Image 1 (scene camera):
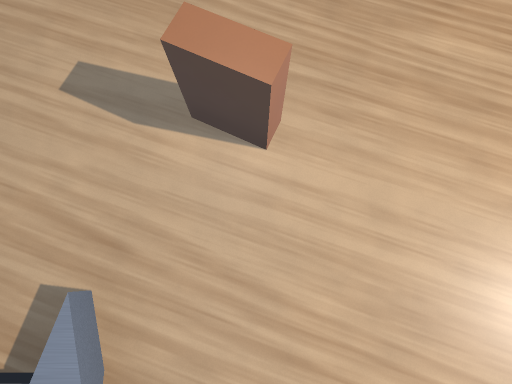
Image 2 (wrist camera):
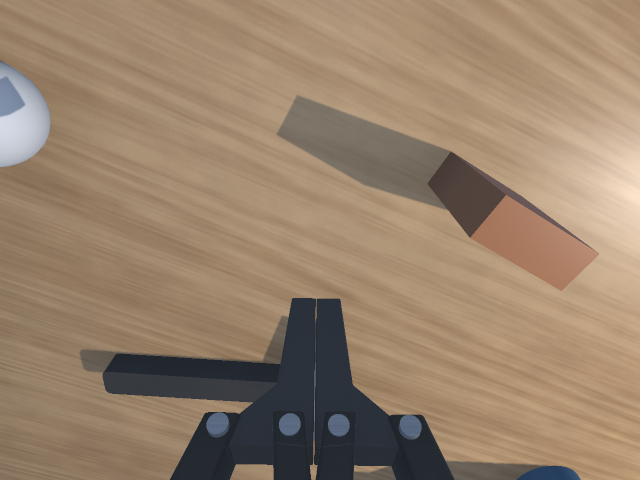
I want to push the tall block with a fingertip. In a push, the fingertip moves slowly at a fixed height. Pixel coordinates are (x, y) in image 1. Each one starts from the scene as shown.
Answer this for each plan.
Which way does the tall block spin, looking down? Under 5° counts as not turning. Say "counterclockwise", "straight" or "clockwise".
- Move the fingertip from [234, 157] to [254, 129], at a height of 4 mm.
counterclockwise
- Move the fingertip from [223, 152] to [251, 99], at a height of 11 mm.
counterclockwise
